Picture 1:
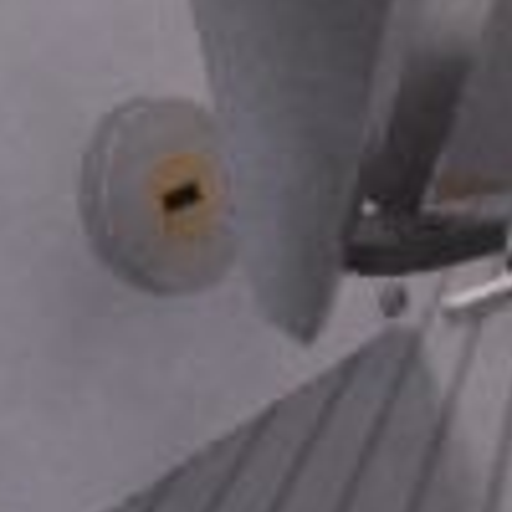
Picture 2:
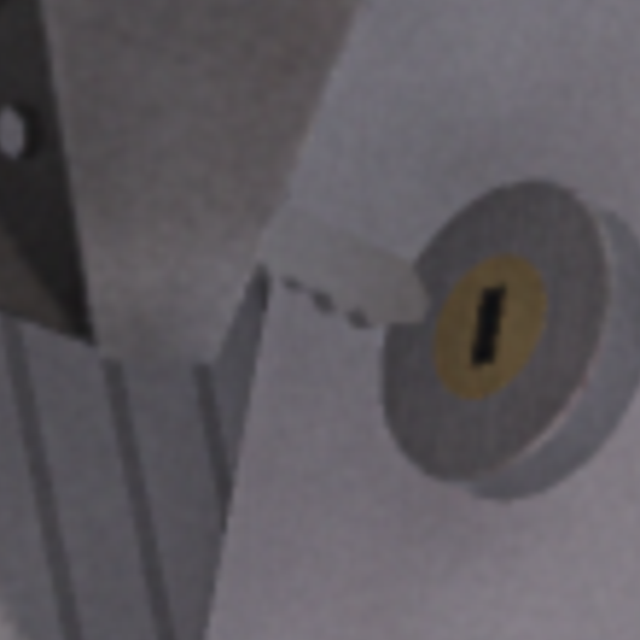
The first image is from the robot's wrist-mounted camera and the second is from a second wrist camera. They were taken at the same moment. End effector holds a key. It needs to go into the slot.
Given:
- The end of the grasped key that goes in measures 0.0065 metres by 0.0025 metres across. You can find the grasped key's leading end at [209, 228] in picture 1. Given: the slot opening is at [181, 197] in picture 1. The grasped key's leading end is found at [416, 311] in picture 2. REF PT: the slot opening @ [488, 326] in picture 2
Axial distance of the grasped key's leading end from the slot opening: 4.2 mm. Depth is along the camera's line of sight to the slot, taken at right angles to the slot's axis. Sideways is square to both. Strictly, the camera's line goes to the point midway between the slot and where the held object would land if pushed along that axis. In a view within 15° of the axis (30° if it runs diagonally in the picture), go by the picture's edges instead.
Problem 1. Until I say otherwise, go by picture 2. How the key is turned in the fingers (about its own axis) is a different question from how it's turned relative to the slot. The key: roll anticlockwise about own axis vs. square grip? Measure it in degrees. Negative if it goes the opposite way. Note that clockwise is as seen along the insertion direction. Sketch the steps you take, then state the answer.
Across its leading end, its midline runs from [412, 323] to [419, 300]
Square in the fingers, that would run from [417, 321] to [415, 301]
So it's rolled about 31° clockwise
Answer: -31

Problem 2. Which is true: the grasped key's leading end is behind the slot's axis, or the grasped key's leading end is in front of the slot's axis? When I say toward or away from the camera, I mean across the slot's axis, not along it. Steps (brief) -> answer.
Picture 2: leading end at [416, 311], slot at [488, 326]
Picture 1: leading end at [209, 228], slot at [181, 197]
Let g be the gap along the axis, d the offset away from picture 2's camera, and s the offset downward in picture 2
s ≈ 1.6 mm
In picture 2 it looks 5.8 mm out along the axis: 0.76 g + 0.65 d = 5.8
In picture 1 it looks 4.1 mm across the axis (down is positive): 0.99 d + 0.15 s = 4.1
Solving: g = 4.3 mm, d = 3.9 mm
Answer: Behind
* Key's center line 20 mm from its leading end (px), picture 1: [316, 235]
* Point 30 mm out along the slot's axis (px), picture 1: [343, 194]
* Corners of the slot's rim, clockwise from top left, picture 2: [481, 289], [506, 284], [495, 363], [469, 367]
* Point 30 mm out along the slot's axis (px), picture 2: [201, 185]
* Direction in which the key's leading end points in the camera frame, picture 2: [0.80, 0.21, 0.56]
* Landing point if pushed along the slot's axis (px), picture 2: [452, 329]
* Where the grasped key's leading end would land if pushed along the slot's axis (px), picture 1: [188, 228]
